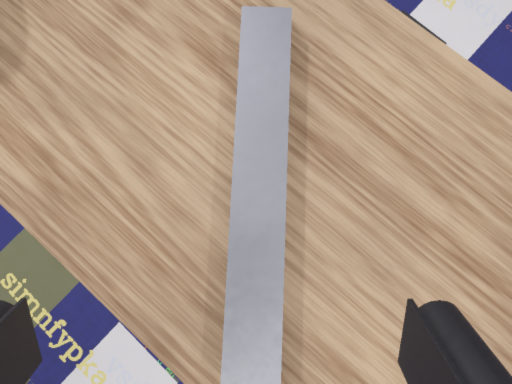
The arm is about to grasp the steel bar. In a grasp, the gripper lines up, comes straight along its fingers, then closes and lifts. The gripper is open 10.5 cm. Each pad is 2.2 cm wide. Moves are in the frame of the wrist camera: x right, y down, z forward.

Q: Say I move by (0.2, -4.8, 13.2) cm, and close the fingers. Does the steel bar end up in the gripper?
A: Yes.
